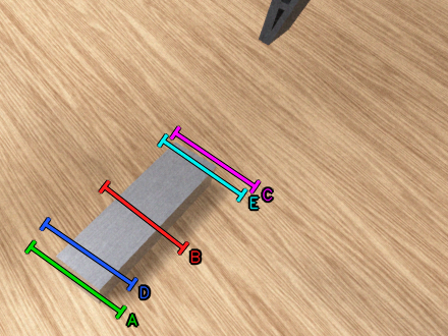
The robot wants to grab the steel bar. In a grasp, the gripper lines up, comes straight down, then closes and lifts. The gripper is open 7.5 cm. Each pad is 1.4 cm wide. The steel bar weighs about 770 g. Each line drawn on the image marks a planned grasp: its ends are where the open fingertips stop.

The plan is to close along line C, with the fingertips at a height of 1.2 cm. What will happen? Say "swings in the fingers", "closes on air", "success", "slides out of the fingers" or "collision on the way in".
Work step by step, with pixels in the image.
Open fingertips: (175, 132) and (255, 186)
Way in: clear.
Between the pads: nothing. They close 0.5 cm to the side of it.
Answer: closes on air
